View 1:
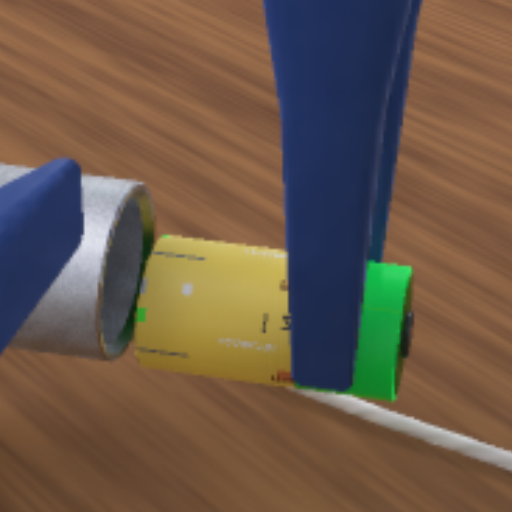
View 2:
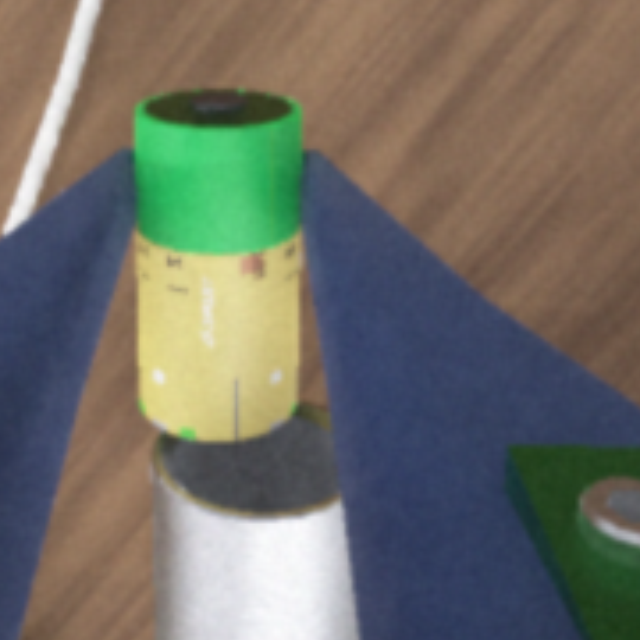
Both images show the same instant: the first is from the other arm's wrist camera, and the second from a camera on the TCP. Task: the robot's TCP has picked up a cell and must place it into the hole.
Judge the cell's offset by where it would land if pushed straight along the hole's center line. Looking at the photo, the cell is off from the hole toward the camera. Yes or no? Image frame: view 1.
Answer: No
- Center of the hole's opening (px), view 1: (128, 271)
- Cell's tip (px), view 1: (154, 300)
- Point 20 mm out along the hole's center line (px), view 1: (231, 284)
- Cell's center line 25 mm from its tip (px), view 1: (278, 317)
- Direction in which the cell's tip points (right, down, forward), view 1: [-0.99, -0.12, 0.08]
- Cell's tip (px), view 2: (218, 398)
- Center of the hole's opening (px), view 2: (260, 449)
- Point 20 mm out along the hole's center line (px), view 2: (261, 332)
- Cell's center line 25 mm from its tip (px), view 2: (218, 257)
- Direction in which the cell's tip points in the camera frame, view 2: [0.00, 0.97, 0.22]
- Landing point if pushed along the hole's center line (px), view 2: (218, 414)
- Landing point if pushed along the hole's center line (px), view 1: (139, 298)

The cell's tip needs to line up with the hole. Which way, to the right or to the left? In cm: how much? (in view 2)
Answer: 0.68 cm right
